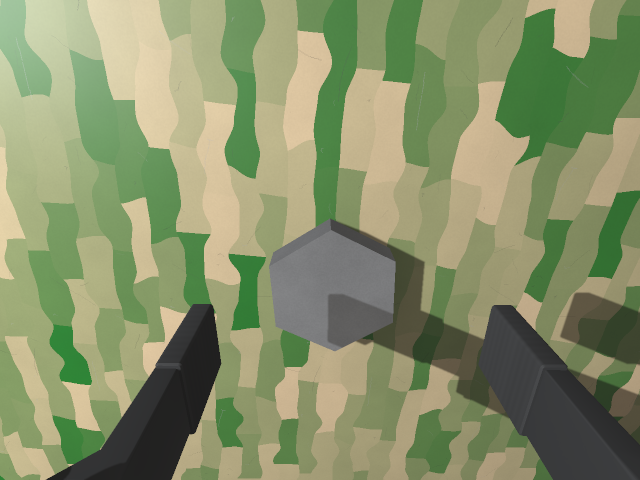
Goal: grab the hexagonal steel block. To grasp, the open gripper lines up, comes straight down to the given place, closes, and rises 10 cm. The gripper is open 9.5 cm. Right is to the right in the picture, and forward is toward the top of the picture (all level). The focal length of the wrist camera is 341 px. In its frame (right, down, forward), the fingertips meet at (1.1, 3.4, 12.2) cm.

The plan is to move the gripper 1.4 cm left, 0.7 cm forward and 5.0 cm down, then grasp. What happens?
It's held firmly, and lifts cleanly.

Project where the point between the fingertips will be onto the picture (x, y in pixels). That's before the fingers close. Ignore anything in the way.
(314, 257)

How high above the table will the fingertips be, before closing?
0.7 cm

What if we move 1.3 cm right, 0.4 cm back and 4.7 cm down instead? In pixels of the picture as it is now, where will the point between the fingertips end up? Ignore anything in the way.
(368, 279)

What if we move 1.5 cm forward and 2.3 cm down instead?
(348, 268)
